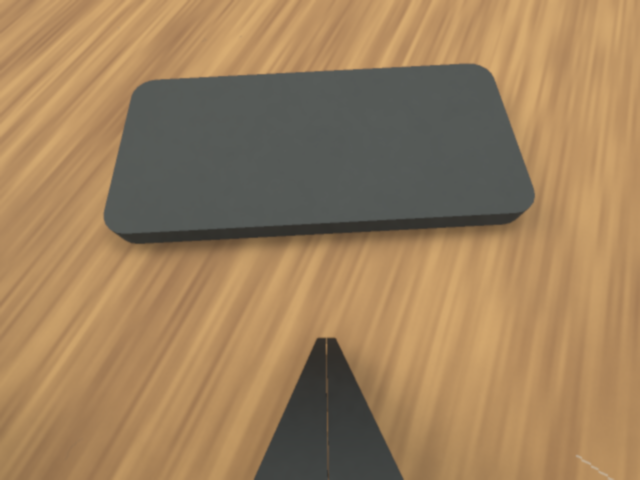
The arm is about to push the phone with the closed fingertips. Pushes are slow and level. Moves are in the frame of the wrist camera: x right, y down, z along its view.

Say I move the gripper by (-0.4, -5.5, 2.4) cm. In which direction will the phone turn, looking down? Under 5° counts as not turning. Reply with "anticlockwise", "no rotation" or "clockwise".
no rotation
